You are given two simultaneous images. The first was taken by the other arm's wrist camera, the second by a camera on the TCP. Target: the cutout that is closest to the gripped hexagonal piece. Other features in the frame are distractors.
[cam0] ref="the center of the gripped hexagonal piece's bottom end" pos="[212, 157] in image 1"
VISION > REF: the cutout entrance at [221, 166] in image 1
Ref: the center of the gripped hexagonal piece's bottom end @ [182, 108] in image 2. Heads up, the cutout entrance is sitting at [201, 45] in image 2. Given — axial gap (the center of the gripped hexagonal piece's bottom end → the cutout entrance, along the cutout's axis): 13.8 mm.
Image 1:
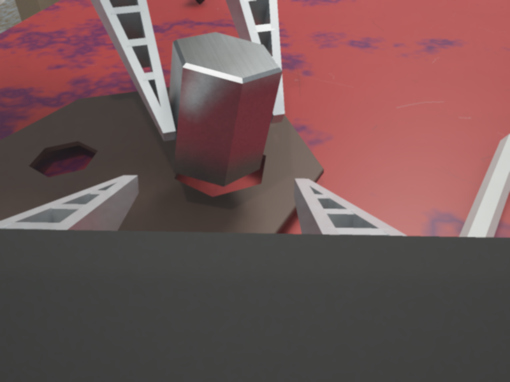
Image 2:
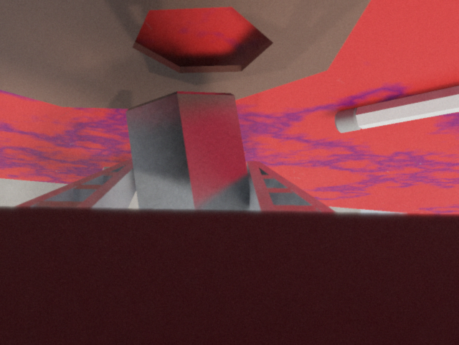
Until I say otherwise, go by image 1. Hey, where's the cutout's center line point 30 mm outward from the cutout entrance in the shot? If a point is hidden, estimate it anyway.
[216, 98]
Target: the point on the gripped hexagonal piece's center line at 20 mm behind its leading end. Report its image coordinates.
[219, 109]
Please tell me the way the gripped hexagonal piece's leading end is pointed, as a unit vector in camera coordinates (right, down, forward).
[-0.18, 0.76, 0.62]
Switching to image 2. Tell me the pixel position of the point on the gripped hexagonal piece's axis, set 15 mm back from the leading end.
[190, 157]
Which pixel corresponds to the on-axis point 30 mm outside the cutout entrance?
[198, 150]
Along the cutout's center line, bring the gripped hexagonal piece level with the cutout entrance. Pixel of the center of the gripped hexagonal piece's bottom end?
[184, 66]
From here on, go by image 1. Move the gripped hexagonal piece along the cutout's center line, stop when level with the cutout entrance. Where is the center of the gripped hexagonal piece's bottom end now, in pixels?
[214, 187]
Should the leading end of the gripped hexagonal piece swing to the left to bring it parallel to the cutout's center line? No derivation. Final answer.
No
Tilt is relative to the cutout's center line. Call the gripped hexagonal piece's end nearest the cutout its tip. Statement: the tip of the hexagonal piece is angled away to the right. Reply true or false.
false
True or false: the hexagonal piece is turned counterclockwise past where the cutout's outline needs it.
True
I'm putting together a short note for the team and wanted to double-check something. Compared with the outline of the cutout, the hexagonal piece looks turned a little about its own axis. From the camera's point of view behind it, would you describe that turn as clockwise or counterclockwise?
Counterclockwise
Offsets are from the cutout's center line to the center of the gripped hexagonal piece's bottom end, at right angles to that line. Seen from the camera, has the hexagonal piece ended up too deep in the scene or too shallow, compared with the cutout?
Too shallow
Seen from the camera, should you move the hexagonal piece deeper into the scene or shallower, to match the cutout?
Deeper
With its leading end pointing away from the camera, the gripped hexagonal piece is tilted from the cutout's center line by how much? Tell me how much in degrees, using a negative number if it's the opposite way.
3
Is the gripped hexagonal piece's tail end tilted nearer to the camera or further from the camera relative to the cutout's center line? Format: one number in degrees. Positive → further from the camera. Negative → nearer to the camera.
-3
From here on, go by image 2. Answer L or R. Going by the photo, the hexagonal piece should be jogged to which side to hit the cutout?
R
